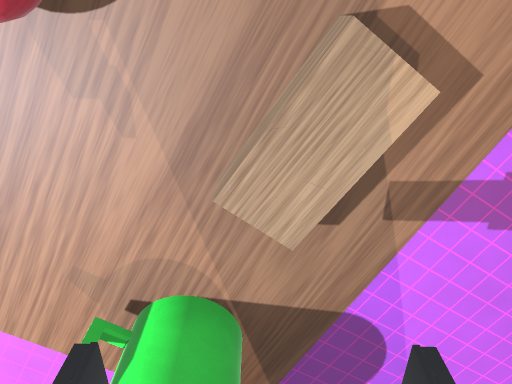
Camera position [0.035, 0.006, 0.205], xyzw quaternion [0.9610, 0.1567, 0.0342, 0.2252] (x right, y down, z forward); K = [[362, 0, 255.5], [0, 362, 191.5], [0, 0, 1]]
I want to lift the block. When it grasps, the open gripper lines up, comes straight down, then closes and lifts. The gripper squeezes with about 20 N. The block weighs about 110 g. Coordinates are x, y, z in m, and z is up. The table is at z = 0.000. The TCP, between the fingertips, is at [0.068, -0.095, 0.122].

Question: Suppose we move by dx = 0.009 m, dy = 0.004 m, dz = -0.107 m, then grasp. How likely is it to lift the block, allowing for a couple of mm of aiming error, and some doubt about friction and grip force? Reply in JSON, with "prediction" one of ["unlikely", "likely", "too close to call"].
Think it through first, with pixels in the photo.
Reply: Open fingertips: [188, 209] and [356, 210]
Their height above the table: 0.015 m
Way in: clear.
The fingers overlap it by 0.016 m from their tips.
They meet a corner or a slope.
That's too steep for friction to hold.
Answer: {"prediction": "unlikely"}

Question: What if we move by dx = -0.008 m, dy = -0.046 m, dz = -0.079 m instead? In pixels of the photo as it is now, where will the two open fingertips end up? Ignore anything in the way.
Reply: [131, 295] and [304, 297]

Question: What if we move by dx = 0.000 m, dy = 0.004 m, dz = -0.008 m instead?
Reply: [114, 339] and [402, 341]

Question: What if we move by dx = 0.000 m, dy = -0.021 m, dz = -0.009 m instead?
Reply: [106, 379] and [370, 382]
